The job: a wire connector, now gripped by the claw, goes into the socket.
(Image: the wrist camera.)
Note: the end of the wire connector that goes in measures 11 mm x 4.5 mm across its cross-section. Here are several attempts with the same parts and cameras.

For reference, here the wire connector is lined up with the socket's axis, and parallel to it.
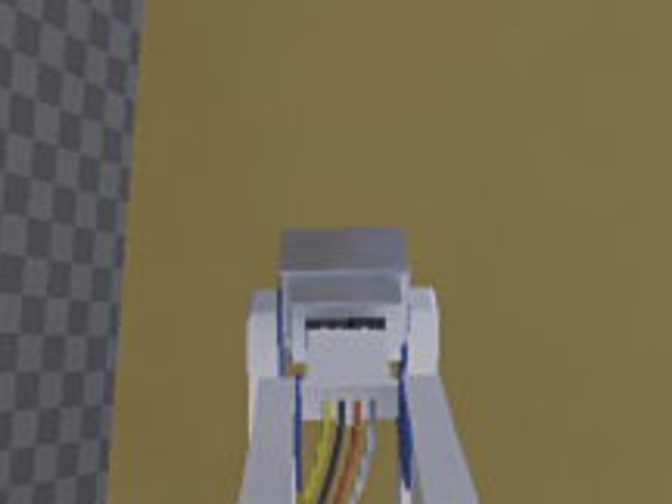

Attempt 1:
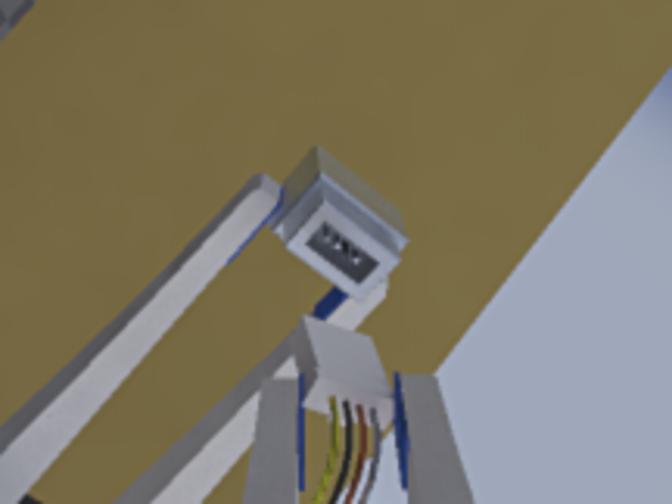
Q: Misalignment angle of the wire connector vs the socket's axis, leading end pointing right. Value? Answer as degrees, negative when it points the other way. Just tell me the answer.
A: -7
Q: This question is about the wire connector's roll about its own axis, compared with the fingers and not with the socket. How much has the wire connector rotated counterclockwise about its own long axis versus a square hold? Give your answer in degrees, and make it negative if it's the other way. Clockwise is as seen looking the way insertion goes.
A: -28
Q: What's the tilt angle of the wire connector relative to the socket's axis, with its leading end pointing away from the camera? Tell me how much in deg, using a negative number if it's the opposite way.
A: -8
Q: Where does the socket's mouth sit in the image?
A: (342, 253)

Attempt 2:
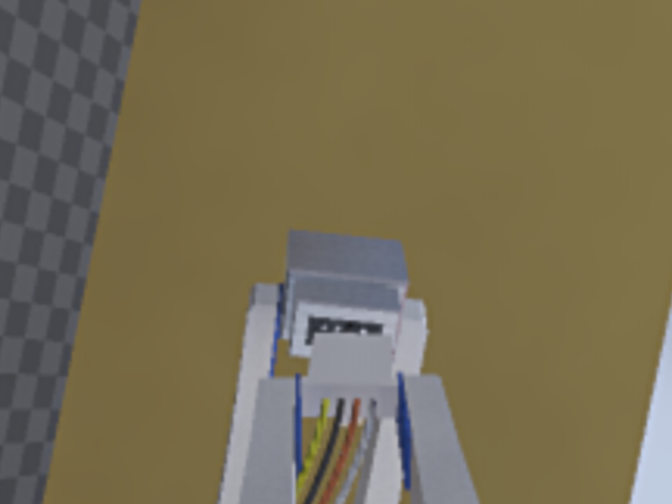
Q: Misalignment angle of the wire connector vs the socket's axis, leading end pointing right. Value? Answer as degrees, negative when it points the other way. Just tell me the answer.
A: 4
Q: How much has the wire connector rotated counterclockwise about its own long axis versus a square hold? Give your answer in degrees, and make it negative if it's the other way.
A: 0
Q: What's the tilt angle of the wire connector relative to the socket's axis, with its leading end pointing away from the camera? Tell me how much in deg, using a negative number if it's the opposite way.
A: 4
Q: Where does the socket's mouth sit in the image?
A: (344, 334)

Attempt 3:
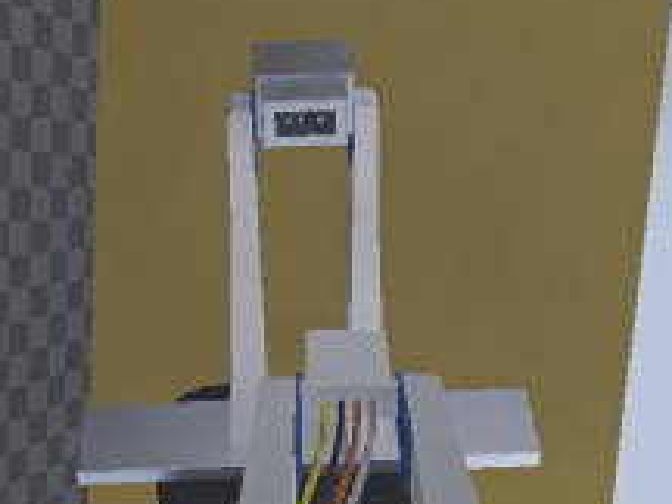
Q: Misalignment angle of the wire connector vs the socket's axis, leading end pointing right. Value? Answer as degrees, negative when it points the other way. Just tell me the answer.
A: 2
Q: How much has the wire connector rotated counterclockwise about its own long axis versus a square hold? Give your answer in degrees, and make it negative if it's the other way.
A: 0
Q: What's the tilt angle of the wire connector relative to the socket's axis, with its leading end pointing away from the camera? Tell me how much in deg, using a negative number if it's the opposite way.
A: 9
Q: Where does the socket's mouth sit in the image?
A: (305, 123)

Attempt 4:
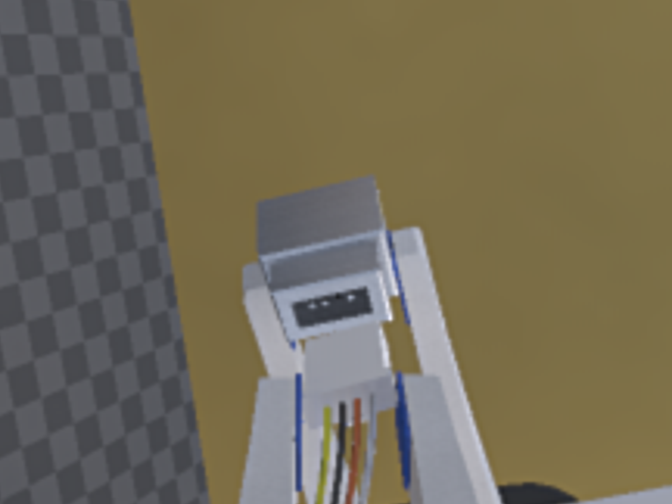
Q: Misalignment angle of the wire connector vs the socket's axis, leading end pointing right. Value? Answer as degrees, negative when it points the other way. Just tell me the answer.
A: 1
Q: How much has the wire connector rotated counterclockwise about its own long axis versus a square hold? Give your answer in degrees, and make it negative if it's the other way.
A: 17
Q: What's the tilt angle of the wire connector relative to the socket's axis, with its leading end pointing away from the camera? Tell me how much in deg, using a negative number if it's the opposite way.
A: 11
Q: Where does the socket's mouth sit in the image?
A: (332, 308)

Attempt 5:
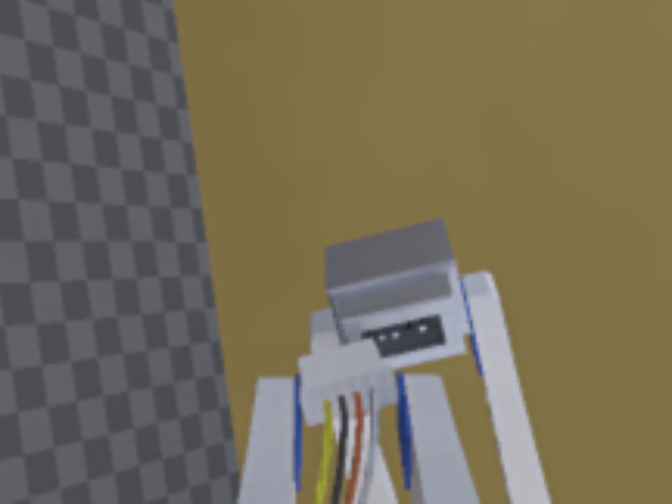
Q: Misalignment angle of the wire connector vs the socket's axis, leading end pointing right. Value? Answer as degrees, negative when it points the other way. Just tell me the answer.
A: -5
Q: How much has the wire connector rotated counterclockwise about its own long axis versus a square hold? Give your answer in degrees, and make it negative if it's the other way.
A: 14
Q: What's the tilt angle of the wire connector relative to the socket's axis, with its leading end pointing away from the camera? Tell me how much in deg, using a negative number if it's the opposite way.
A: 14
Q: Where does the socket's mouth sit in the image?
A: (403, 338)

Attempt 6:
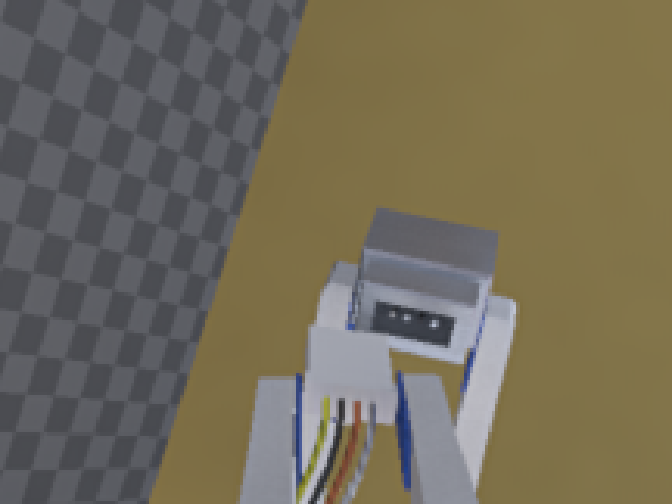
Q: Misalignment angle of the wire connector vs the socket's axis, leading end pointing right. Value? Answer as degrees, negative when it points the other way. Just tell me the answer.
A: -12
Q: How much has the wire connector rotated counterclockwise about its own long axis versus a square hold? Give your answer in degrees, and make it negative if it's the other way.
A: -10
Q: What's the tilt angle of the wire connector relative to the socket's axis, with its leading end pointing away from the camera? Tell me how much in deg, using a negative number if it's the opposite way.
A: 3
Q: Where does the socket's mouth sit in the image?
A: (412, 324)
